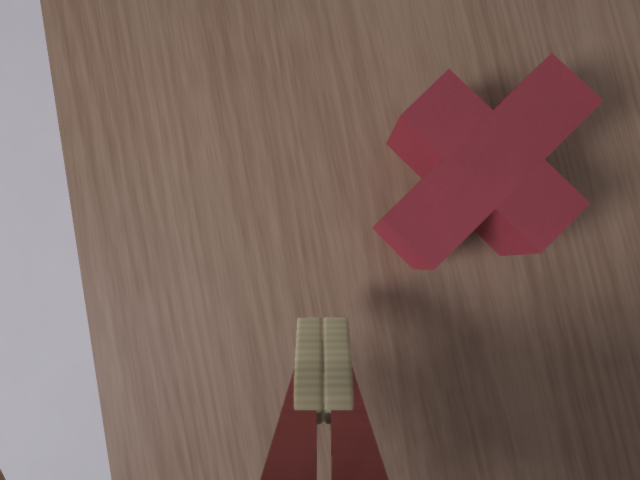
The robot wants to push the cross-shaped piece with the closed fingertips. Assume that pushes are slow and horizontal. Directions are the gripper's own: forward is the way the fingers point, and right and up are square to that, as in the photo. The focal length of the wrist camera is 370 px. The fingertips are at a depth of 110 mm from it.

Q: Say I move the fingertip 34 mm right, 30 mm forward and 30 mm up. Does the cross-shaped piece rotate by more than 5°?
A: Yes

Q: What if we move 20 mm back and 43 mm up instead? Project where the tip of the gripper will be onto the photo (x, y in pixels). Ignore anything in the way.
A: (322, 269)

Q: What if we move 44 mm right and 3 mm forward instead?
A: (469, 315)

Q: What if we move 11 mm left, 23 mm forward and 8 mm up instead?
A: (289, 251)

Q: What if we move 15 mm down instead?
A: (324, 351)

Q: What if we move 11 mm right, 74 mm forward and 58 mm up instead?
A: (351, 45)
